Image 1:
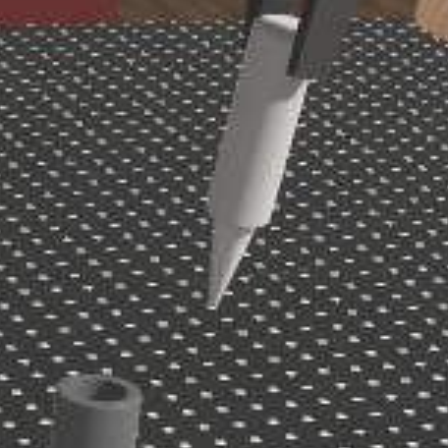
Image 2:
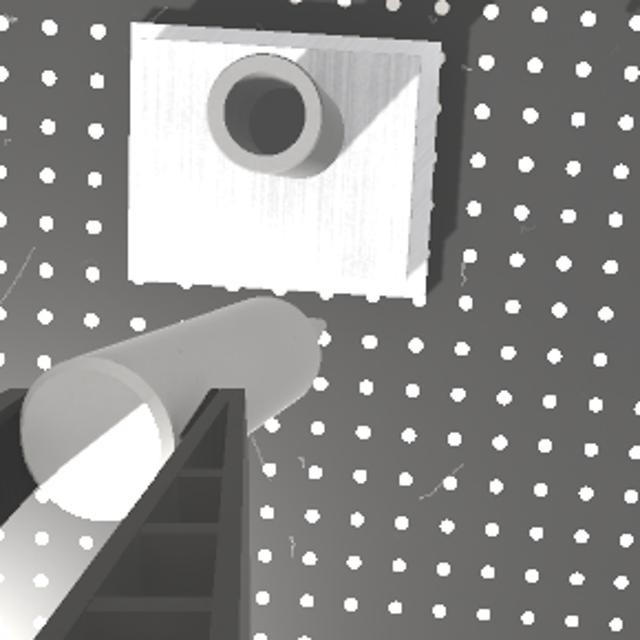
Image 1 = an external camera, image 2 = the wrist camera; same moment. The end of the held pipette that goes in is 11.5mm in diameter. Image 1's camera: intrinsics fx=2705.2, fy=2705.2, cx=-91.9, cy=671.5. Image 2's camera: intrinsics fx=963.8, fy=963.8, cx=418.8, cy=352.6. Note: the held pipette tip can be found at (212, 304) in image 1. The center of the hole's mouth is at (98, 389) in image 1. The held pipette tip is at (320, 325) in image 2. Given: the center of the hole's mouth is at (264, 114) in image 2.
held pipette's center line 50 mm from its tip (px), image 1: (259, 129)
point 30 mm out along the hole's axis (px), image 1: (111, 276)
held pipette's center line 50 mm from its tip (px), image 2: (203, 384)
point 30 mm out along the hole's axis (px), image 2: (232, 96)
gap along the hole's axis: 15.2 mm
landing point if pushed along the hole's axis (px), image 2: (328, 315)
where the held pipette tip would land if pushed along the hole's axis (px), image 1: (205, 360)
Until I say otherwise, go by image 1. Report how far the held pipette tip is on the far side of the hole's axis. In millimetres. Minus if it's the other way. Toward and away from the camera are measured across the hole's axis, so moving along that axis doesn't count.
28.9
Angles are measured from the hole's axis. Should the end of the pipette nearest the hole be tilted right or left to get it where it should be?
right
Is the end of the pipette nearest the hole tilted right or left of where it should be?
left
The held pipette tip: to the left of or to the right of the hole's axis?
right
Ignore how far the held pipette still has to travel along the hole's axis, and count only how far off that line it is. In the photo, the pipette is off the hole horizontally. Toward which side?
The right side
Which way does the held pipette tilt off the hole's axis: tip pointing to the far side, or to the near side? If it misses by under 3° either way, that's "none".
far side
